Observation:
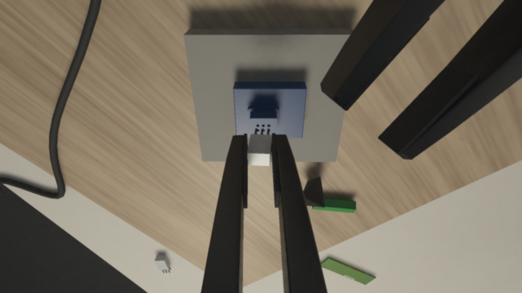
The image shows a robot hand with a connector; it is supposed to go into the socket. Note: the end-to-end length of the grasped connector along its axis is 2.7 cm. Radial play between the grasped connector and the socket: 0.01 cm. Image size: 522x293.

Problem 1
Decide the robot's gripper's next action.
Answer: Swing the connector's tail end 3° to the right, pivoting on its tip. Move the connector 7.9 mm further from the camera. Then push it straight in.

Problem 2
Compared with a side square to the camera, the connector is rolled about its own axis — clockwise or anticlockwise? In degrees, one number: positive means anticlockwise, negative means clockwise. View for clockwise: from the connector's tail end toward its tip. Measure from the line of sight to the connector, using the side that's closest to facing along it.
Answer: 7

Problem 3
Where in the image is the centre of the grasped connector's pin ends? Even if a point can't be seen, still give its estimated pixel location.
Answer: (262, 131)

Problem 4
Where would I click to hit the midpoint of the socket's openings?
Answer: (263, 128)

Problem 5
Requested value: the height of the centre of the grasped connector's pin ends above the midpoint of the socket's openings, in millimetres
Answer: 17.5 mm

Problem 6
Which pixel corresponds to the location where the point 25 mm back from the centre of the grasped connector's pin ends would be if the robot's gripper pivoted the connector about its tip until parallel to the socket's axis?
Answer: (261, 157)

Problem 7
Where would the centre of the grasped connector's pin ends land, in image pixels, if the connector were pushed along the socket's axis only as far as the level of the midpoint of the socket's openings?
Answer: (262, 117)

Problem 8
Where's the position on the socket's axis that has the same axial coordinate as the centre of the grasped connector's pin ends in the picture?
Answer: (262, 143)
